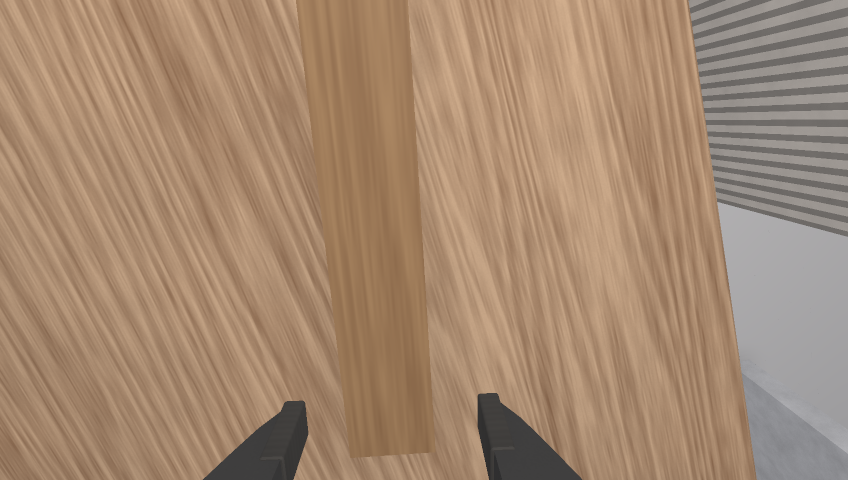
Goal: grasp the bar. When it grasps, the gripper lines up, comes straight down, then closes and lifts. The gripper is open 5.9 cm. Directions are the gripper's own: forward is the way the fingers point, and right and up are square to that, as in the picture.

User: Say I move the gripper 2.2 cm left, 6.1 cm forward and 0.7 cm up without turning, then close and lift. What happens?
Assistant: A finger hits the bar on the way in.
